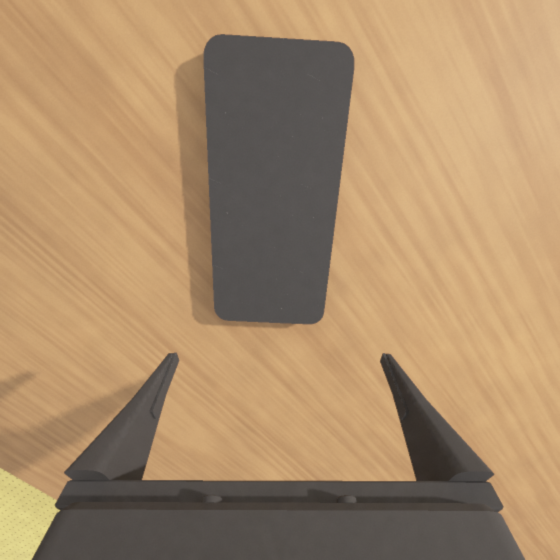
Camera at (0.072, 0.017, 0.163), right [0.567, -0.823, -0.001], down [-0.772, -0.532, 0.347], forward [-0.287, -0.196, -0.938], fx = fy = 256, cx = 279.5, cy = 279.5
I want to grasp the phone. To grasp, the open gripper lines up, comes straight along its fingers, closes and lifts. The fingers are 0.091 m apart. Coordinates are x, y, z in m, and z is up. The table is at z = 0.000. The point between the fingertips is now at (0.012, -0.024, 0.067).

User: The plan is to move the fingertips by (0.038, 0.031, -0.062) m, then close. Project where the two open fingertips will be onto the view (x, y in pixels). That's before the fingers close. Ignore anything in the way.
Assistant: (199, 225) and (348, 225)

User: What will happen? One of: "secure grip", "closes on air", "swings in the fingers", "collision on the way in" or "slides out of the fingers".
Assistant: secure grip

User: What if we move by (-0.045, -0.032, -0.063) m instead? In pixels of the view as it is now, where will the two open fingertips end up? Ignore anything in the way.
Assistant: (220, 364) and (341, 365)

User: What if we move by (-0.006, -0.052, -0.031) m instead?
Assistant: (269, 371) and (418, 371)

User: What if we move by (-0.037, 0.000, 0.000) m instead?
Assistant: (144, 408) and (329, 408)

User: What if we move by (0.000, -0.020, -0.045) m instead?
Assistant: (233, 325) and (377, 326)
